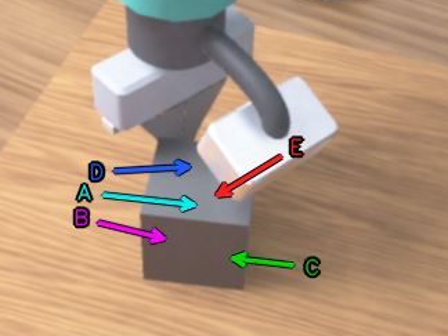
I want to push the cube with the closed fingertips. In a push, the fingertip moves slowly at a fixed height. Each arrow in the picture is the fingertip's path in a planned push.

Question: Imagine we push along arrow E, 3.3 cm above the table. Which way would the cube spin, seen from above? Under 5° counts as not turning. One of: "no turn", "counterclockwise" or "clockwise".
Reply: no turn
